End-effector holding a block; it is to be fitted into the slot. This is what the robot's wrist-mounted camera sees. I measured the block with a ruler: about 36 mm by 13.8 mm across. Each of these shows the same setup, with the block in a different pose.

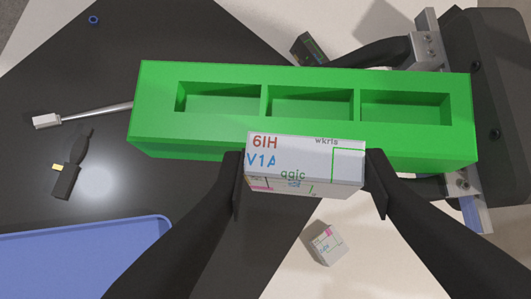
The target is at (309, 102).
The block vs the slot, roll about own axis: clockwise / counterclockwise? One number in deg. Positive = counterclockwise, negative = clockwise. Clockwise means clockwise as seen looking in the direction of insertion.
-2
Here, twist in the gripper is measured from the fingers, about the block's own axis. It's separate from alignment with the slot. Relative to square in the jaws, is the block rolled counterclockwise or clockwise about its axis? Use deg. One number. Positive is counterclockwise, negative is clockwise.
-7
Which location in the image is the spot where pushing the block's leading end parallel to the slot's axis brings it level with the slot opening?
(299, 178)
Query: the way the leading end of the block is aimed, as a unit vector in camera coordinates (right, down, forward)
[0.06, 0.27, 0.96]

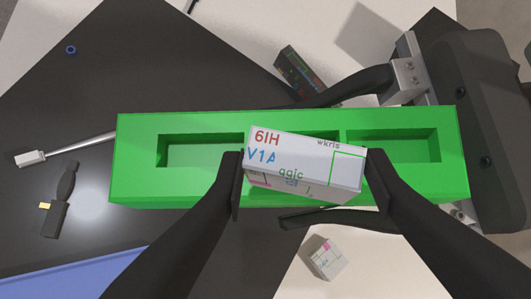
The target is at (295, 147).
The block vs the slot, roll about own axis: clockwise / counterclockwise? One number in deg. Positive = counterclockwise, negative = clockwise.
-13
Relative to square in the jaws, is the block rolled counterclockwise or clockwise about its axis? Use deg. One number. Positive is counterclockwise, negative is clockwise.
-13
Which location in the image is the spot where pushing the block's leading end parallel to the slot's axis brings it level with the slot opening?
(299, 178)
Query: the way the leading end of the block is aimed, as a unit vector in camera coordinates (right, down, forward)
[0.05, 0.27, 0.96]

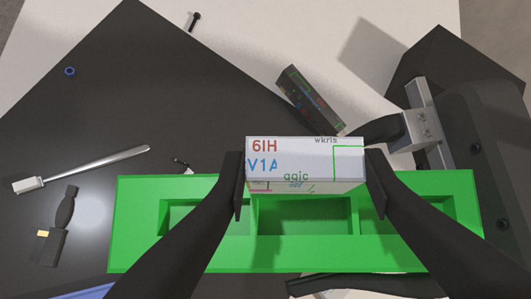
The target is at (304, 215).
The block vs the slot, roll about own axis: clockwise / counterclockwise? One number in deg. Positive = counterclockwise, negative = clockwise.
-1
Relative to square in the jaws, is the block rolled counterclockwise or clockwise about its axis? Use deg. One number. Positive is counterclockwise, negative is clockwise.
-1
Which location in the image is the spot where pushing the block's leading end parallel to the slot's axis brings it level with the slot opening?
(295, 177)
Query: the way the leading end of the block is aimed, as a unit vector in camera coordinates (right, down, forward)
[0.00, 0.25, 0.97]

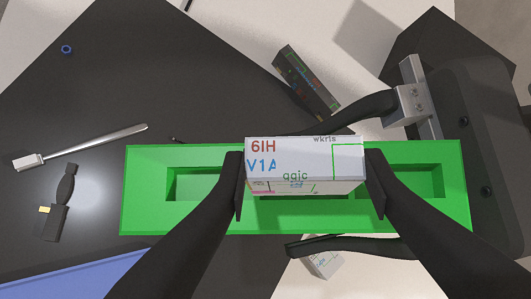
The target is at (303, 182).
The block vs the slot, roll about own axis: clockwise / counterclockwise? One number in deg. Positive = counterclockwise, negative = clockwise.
0
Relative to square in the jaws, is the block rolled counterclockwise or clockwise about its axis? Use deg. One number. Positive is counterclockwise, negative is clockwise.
0
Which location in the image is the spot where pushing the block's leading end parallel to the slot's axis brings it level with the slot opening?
(297, 180)
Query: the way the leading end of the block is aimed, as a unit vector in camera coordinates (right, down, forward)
[0.05, 0.27, 0.96]

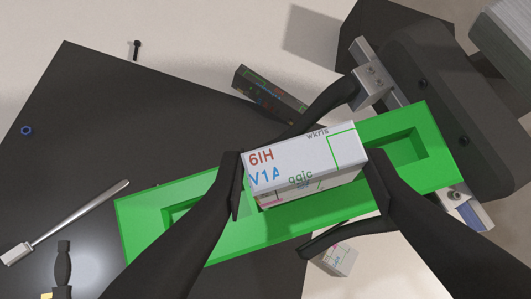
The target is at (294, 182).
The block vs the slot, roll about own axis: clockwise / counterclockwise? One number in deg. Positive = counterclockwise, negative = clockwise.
-1
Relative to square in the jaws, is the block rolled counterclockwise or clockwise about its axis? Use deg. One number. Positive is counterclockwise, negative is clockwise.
16
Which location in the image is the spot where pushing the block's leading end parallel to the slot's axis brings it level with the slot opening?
(300, 183)
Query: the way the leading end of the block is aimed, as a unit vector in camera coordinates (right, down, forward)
[0.08, 0.29, 0.95]
